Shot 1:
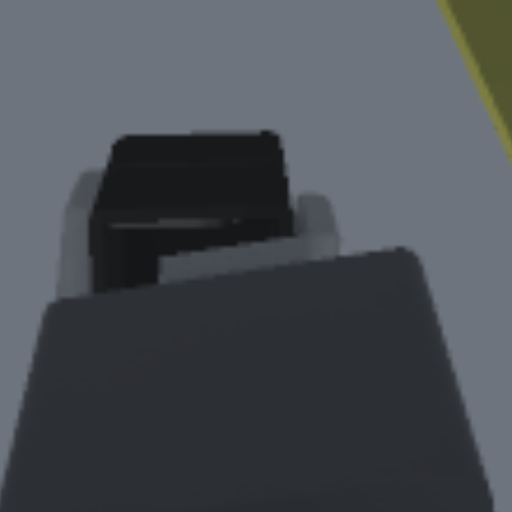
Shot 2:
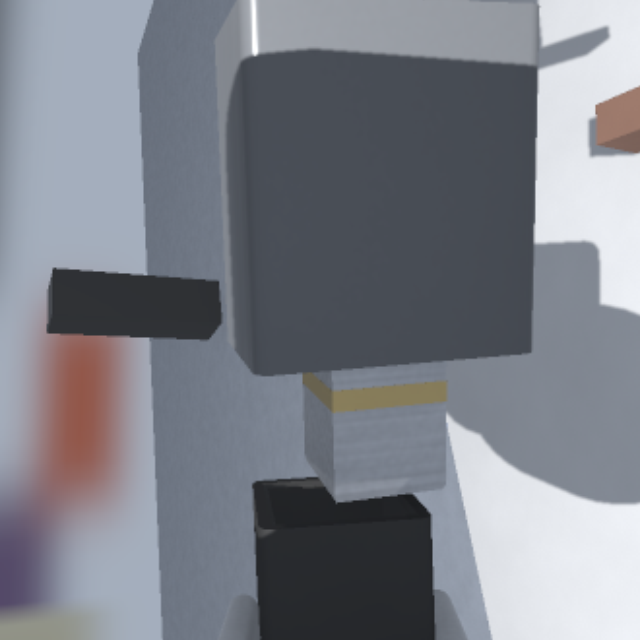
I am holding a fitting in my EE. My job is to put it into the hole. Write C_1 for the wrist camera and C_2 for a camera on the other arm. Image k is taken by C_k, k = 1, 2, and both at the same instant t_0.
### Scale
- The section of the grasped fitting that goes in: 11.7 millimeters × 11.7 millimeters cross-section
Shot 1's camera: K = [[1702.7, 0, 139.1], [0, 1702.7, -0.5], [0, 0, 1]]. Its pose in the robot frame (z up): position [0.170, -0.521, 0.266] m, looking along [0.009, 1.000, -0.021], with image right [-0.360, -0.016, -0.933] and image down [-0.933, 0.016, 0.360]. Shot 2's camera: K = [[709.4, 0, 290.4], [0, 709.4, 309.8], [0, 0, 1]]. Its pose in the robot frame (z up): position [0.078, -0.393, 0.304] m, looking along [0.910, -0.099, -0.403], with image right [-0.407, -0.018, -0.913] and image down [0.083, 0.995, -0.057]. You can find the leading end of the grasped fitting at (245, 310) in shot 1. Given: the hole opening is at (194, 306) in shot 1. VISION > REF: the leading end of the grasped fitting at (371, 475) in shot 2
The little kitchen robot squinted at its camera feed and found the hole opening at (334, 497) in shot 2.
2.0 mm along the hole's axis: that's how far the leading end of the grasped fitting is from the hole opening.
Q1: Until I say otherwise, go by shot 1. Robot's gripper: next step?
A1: Swing the fitting's rear end 7 degrees towards the camera, pivoting on its tip. Roll it 7 degrees clockwise, as seen from its rear end. Move the fitting 4.2 mm left. Then guide it straight in.
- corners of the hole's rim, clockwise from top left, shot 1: (109, 229), (272, 224), (278, 383), (116, 387)
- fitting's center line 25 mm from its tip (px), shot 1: (251, 465)
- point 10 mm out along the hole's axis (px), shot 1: (191, 345)
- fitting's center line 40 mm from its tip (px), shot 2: (366, 88)
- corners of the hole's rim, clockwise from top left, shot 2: (267, 484), (381, 476), (412, 513), (276, 523)
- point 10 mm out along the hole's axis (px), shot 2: (330, 404)
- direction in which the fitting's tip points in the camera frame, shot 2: [0.03, 0.99, 0.15]
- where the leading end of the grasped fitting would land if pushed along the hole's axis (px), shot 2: (372, 494)
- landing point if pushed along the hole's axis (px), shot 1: (245, 302)
